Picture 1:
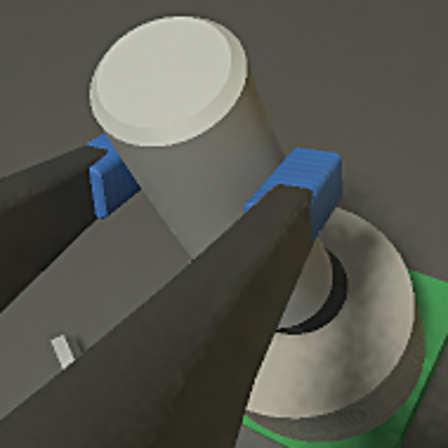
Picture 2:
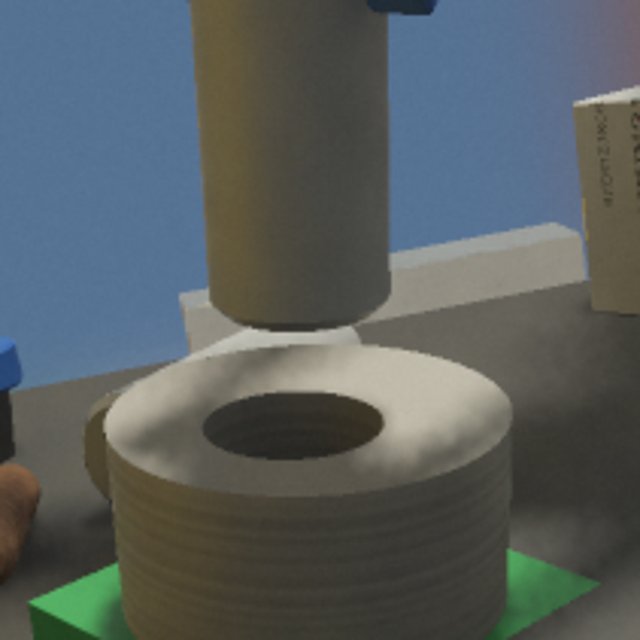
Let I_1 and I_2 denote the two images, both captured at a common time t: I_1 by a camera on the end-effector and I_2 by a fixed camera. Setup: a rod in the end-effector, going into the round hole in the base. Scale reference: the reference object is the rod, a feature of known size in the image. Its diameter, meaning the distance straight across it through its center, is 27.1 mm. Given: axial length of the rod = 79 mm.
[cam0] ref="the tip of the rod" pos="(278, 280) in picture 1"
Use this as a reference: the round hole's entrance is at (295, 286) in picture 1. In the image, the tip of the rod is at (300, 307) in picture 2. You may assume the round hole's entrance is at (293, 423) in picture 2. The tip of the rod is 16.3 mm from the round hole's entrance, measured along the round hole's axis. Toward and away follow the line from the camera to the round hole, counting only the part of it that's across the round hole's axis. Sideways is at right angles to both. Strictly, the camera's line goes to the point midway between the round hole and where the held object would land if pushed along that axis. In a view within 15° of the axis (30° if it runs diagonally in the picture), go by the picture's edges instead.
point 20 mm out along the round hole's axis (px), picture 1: (275, 253)
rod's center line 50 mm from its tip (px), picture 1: (213, 169)
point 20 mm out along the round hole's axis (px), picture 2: (287, 293)
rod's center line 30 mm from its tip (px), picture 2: (292, 96)
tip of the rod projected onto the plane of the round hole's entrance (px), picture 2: (304, 410)
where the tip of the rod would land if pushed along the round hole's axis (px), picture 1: (294, 305)
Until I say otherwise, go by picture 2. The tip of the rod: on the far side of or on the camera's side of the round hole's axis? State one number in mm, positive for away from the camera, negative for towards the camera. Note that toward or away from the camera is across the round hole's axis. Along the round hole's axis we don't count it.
5.2
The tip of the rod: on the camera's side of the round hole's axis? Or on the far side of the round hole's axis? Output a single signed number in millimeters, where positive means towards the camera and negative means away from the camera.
-5.2
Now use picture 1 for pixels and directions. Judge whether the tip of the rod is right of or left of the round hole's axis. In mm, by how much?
left, 2.8 mm
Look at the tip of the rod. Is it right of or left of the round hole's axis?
left
